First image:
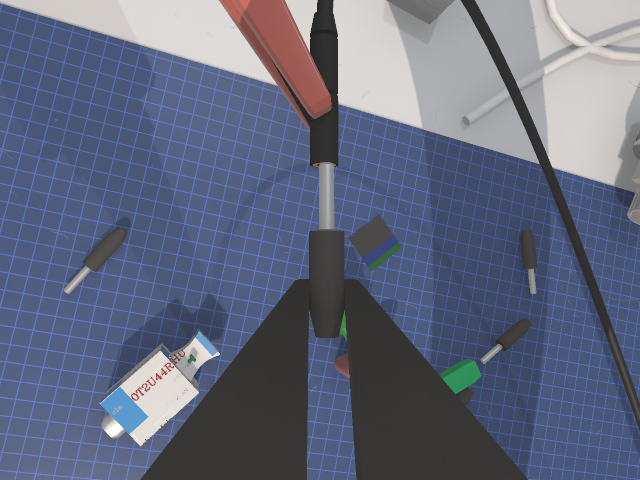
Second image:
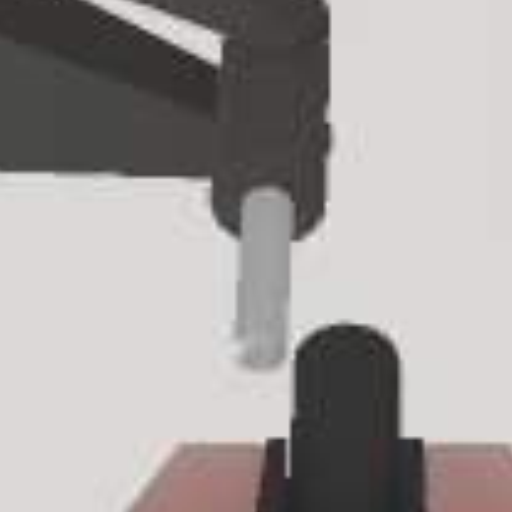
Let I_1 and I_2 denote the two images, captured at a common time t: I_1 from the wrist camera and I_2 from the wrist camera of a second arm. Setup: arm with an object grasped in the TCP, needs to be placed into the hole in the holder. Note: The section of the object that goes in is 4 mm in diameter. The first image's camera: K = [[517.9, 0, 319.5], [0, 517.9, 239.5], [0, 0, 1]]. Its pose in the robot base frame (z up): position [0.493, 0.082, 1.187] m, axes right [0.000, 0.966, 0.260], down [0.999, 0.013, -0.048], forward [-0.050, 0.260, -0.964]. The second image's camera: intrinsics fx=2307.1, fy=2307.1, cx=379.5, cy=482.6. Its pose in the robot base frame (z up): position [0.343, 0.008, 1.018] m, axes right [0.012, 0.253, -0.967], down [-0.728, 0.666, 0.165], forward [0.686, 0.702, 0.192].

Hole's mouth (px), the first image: (324, 165)
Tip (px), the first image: (326, 163)
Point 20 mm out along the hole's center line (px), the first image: (324, 237)
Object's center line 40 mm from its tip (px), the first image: (326, 317)
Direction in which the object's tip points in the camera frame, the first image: [0.00, -1.00, 0.06]
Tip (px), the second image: (259, 358)
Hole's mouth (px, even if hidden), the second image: (346, 362)
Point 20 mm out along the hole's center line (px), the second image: (349, 188)
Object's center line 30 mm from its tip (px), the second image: (272, 108)
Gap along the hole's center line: 1 mm
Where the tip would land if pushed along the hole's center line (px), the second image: (259, 366)
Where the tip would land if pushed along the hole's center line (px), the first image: (326, 159)
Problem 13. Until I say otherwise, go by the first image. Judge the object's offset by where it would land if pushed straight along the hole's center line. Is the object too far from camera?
No
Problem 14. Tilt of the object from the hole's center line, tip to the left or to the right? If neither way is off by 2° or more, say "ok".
ok
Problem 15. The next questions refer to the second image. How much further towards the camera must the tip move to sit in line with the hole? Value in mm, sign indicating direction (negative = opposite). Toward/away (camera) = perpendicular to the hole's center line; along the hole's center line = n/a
1
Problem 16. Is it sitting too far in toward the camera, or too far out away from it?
Too far out away from it
